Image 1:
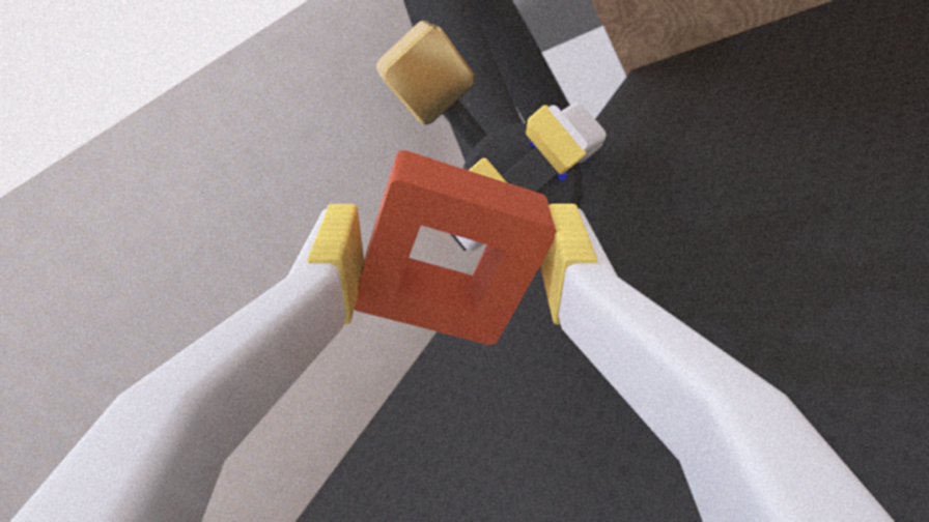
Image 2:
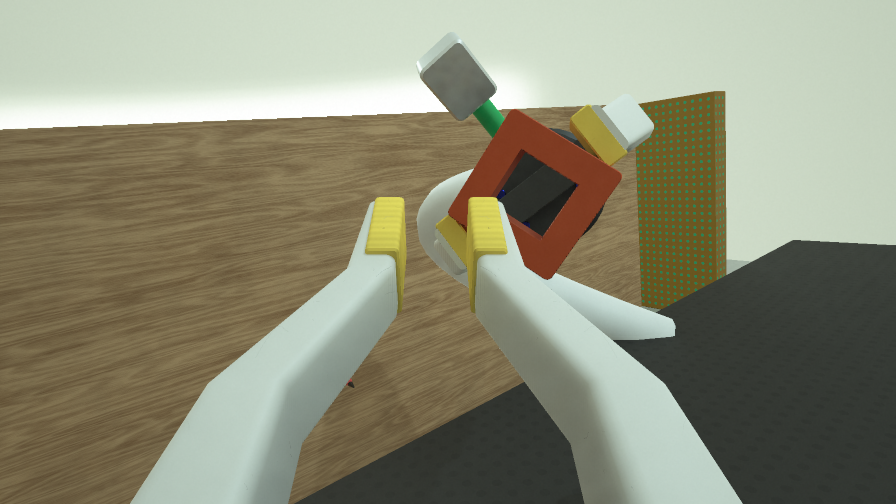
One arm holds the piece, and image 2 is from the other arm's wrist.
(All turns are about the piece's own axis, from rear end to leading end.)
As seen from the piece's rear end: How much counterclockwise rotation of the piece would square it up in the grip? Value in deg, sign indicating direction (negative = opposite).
19
